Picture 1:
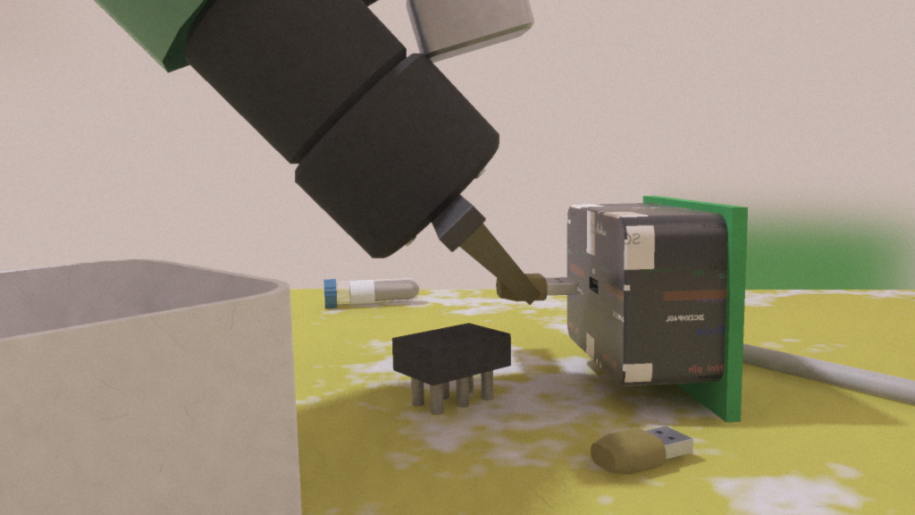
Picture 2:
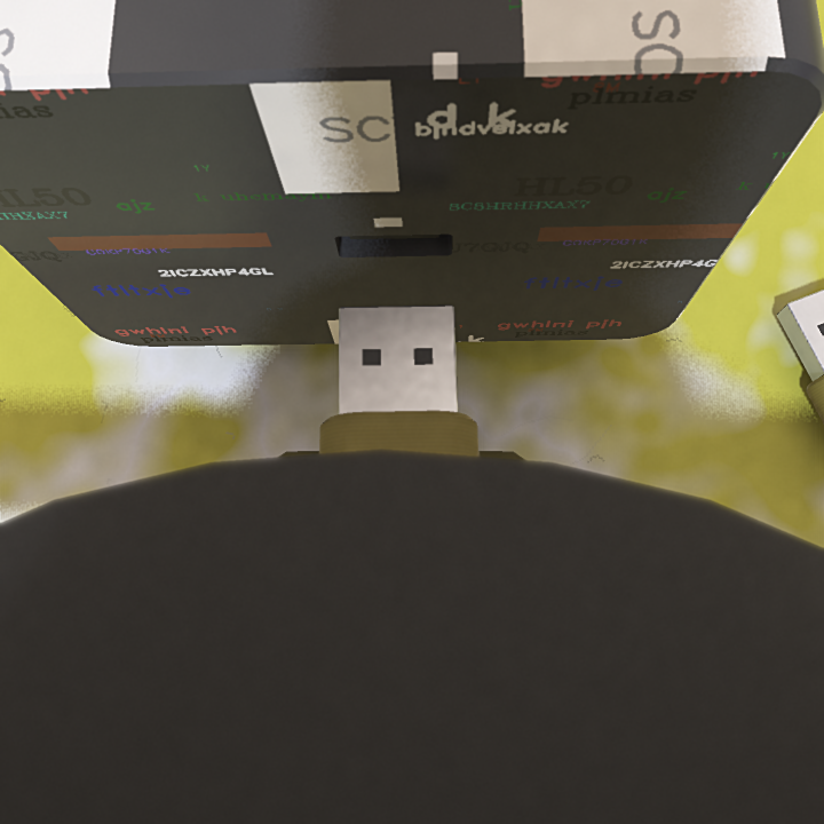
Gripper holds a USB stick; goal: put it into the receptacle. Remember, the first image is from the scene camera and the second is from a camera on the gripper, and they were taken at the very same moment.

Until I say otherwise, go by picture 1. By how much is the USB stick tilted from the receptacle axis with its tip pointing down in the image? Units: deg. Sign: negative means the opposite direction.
0

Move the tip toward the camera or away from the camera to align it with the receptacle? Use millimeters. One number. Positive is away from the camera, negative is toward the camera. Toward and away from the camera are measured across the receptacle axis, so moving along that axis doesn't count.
+0.3

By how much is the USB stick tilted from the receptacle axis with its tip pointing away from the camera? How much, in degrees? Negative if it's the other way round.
+1

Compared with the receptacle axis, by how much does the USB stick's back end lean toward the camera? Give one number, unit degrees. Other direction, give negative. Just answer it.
+1

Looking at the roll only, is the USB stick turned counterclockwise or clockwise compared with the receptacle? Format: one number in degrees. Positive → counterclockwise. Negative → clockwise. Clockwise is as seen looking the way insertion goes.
-2
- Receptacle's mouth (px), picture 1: (593, 285)
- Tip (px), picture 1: (573, 285)
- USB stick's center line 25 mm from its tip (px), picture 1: (509, 287)
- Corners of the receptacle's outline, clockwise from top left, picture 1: (589, 275), (598, 281), (598, 294), (589, 288)
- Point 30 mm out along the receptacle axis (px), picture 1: (516, 287)
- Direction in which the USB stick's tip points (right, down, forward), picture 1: [0.99, -0.03, 0.10]
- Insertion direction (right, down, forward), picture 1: [1.00, -0.03, 0.09]
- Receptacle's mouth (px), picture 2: (394, 246)
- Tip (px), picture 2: (396, 313)
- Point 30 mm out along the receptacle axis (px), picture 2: (394, 521)
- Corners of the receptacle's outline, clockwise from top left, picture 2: (334, 236), (452, 234), (452, 255), (339, 257)
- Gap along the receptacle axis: 7.9 mm
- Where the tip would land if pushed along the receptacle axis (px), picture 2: (396, 245)
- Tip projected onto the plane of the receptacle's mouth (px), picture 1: (593, 284)
